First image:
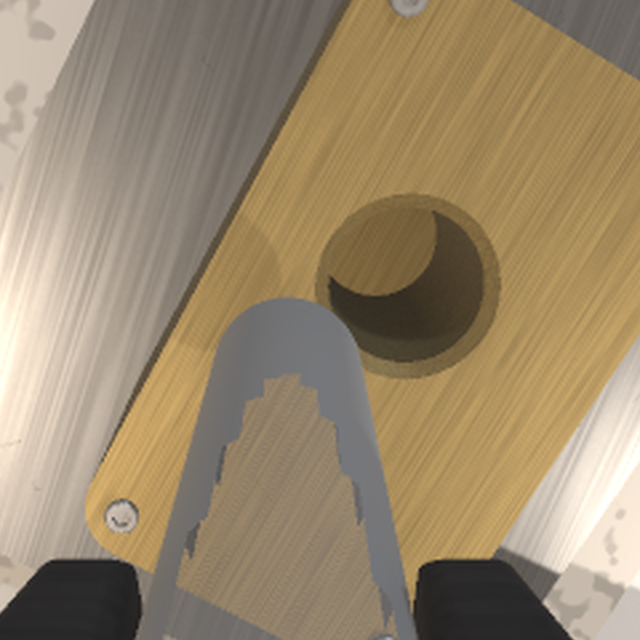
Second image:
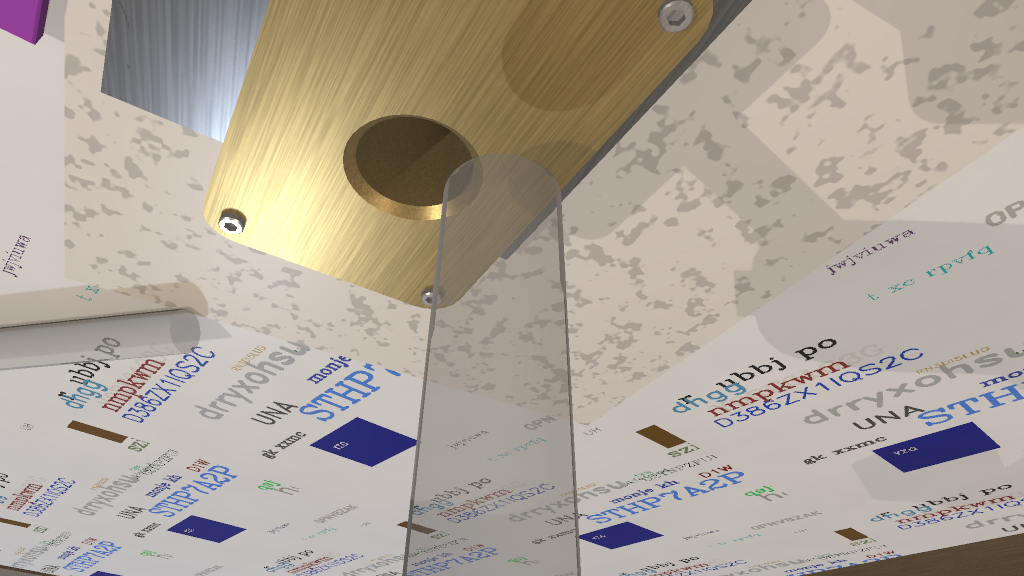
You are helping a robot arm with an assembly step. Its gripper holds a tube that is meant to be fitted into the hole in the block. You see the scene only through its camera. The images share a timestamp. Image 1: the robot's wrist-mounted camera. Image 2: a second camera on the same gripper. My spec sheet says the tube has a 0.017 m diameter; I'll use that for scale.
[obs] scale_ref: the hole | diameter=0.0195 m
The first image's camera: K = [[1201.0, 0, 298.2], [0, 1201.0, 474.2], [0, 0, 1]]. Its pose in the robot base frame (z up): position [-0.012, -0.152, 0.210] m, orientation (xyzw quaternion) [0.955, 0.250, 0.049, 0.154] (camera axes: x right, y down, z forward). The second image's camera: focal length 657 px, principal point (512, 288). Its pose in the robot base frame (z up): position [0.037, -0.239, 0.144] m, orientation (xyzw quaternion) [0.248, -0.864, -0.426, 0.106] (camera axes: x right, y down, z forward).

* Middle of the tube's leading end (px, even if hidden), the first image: (287, 368)
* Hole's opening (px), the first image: (408, 288)
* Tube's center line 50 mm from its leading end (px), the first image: (281, 529)
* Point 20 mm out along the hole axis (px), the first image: (427, 320)
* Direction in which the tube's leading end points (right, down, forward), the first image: [0.00, -0.33, 0.94]
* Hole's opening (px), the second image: (413, 171)
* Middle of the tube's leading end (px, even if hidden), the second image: (502, 194)
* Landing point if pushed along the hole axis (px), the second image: (505, 141)
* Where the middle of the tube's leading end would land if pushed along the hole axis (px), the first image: (286, 346)
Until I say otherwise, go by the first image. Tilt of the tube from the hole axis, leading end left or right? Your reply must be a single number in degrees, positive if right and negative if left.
1
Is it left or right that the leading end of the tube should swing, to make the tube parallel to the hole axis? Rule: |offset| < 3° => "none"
none
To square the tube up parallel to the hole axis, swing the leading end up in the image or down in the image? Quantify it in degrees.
Down, 1°
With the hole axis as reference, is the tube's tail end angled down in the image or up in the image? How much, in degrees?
Down, 1°
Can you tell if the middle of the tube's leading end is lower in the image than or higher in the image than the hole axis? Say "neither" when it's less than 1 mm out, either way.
Lower
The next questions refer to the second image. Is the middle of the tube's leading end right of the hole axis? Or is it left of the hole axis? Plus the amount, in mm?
Right, 14.0 mm
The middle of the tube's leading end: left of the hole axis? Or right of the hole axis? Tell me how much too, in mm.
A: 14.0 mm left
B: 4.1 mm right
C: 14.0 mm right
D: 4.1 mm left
C
